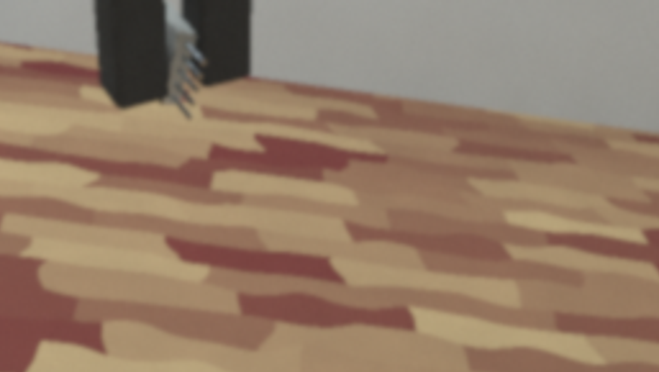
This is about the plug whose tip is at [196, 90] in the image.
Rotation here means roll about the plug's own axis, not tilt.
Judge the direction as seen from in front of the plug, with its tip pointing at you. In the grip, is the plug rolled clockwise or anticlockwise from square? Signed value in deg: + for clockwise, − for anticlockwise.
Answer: 15
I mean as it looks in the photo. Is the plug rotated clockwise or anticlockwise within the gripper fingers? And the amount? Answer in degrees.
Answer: 15 degrees clockwise
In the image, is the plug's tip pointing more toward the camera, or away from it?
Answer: toward
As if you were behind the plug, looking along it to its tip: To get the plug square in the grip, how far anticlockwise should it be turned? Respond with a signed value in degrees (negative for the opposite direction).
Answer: -15
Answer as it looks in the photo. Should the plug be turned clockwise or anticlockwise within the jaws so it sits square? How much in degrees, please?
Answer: 15 degrees anticlockwise
